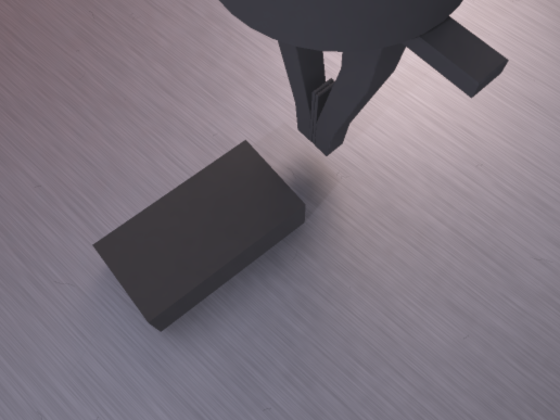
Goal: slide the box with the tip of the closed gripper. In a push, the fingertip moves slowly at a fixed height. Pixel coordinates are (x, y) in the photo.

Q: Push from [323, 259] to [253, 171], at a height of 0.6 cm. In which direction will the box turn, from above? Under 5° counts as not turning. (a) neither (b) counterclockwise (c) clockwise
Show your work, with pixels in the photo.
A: In the photo, it goes mostly up.
The center of mass is at [204, 233].
The push's line passes right of the center of mass.
Pushing up, right of the center of mass, turns it counterclockwise.
Answer: b
